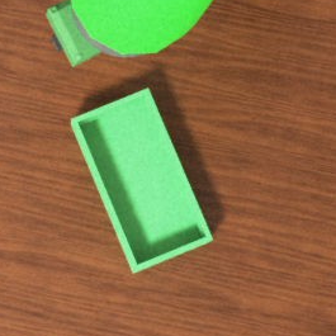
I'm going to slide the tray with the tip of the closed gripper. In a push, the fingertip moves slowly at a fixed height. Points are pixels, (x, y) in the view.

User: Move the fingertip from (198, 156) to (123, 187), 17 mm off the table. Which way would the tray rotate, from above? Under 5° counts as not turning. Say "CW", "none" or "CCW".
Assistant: none
